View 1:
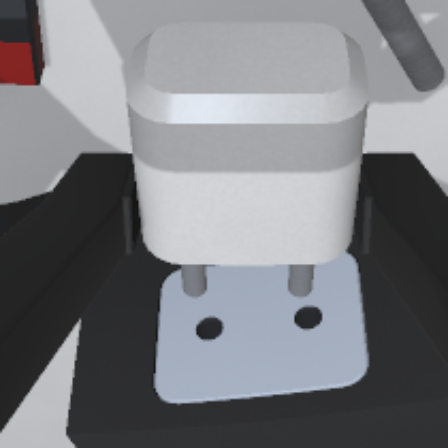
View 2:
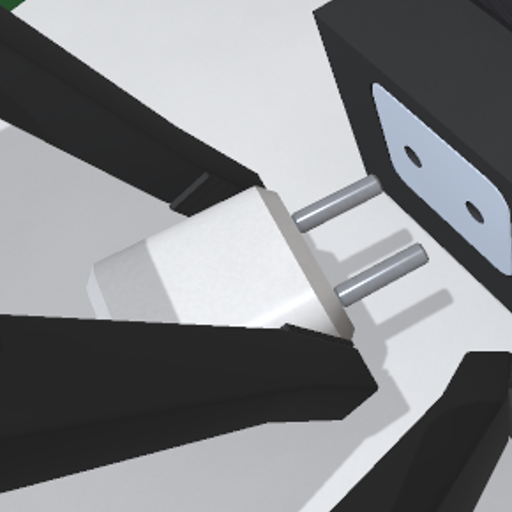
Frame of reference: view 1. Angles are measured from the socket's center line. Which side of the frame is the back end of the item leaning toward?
Right
